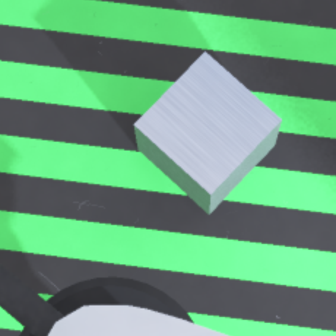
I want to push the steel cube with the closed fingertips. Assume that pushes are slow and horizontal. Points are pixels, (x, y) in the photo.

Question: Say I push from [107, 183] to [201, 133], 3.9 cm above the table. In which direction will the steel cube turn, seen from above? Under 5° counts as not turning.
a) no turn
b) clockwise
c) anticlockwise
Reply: a
